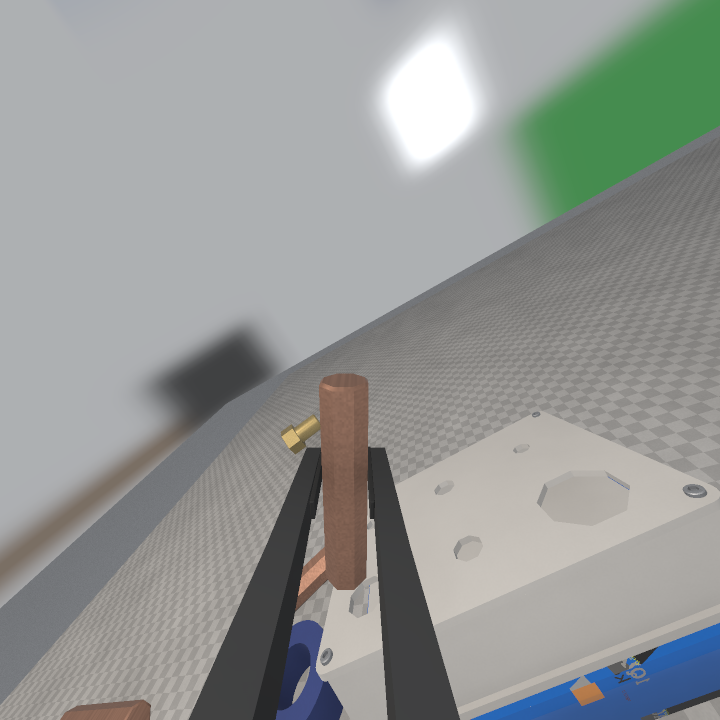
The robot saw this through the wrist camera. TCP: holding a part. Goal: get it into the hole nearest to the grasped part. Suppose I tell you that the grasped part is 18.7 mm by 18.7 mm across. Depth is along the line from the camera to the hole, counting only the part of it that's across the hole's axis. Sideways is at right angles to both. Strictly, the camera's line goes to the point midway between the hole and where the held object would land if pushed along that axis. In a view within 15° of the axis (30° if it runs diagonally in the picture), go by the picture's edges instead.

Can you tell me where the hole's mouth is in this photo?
(366, 595)
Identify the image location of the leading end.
(346, 571)
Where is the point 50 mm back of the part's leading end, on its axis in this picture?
(345, 480)
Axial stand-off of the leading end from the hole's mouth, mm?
15.2 mm
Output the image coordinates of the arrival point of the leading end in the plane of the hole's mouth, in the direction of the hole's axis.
(363, 598)
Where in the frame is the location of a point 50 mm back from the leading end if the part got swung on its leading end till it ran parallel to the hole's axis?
(292, 480)
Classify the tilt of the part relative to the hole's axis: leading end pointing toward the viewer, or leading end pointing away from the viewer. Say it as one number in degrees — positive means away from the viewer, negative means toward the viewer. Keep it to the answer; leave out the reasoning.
27
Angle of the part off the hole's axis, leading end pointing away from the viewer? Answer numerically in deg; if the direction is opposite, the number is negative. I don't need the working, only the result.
27
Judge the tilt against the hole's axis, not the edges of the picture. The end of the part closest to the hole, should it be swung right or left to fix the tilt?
It should be swung right.
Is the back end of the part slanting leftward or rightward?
It slants rightward.
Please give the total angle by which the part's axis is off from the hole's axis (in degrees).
34 degrees
